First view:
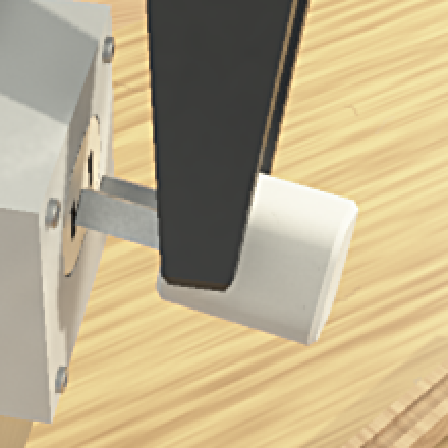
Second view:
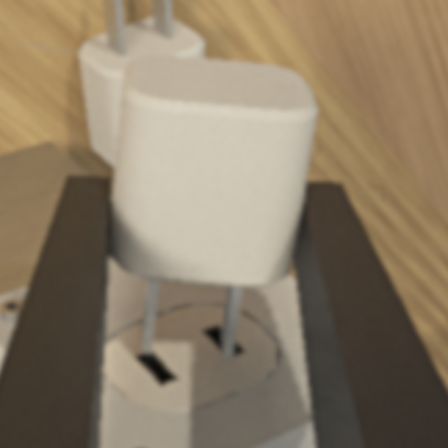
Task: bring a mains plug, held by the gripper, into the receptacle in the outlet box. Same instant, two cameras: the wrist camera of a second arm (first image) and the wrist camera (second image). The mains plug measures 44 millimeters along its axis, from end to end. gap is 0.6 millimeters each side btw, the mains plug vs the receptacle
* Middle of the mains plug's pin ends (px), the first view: (88, 197)
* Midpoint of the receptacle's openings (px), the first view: (82, 195)
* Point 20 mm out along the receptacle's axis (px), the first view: (196, 211)
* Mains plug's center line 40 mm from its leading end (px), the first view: (313, 265)
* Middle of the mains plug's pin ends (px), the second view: (186, 346)
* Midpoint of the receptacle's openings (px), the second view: (190, 354)
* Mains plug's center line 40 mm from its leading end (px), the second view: (216, 109)
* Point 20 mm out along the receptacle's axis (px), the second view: (193, 250)
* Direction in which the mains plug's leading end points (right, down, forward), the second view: [-0.09, 0.89, 0.46]
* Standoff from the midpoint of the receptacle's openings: 1.1 mm
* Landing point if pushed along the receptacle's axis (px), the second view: (186, 352)
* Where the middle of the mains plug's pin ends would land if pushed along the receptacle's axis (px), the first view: (82, 197)
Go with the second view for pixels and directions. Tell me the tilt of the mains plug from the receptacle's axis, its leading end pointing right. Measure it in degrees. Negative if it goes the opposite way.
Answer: -4.6
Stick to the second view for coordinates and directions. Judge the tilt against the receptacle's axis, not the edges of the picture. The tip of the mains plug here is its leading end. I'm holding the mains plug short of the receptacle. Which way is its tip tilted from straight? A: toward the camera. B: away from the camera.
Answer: A
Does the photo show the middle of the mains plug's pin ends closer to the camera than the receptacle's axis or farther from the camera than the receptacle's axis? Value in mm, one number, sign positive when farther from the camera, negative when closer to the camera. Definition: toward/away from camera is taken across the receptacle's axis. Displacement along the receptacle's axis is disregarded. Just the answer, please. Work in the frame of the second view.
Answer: 0.5
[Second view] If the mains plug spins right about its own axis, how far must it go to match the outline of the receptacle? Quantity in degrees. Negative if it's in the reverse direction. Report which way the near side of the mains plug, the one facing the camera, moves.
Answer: 32.0
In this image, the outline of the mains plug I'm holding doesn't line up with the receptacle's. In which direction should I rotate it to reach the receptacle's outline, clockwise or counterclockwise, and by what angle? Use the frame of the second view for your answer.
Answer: Counterclockwise, 32.0°.
